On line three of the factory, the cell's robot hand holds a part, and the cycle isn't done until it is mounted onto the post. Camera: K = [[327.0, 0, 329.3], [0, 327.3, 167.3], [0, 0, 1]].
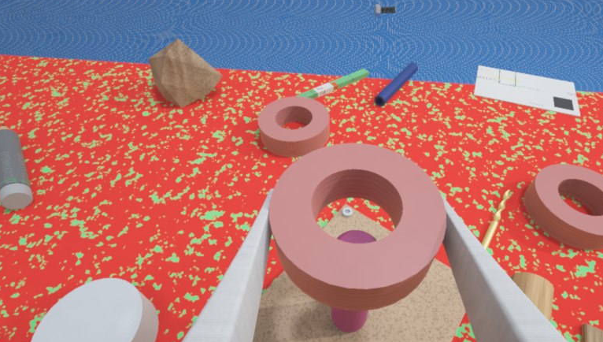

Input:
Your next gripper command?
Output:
Shift the part 3.9 mm toward the camera. Then push it straight on.
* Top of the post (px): [357, 248]
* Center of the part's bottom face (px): [354, 230]
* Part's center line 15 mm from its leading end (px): [356, 204]
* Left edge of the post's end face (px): [337, 245]
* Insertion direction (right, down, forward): [0.00, 0.68, 0.73]
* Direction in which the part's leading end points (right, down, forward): [0.00, 0.68, 0.74]
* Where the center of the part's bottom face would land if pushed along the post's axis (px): [353, 238]
